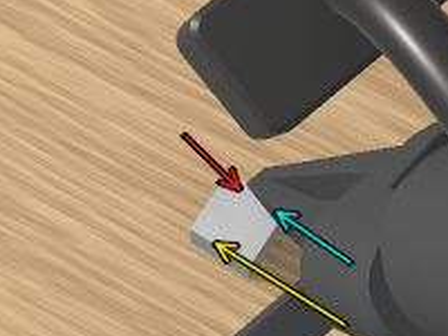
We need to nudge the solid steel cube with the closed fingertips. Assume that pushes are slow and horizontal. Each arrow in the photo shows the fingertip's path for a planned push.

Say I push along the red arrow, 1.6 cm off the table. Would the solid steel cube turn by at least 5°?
Yes.
